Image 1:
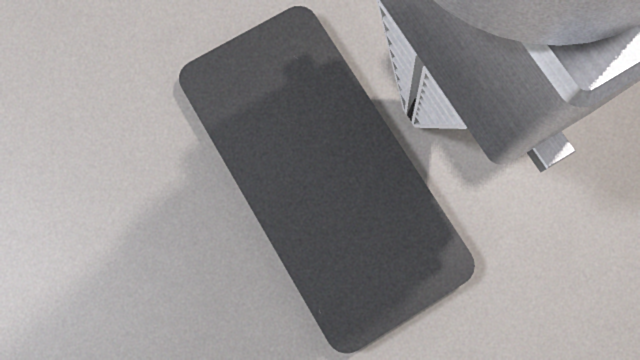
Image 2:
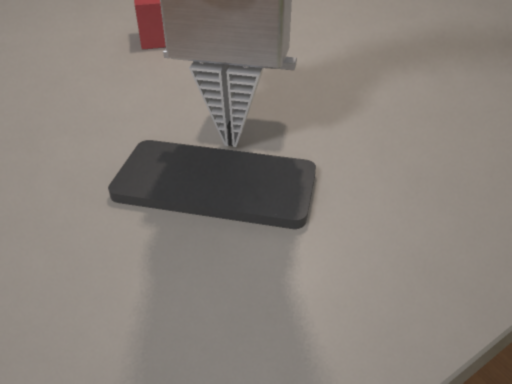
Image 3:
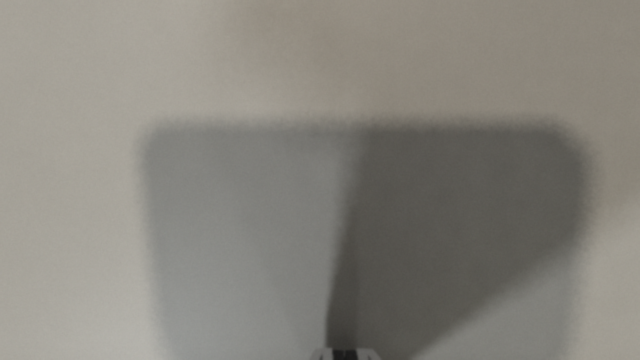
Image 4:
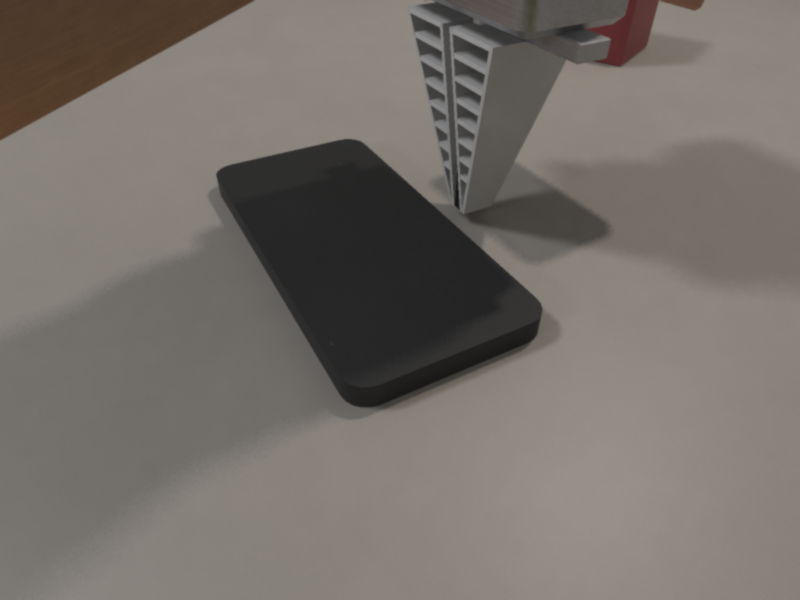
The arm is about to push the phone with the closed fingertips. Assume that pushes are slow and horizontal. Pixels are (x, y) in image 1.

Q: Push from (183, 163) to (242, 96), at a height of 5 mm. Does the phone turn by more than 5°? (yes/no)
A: yes
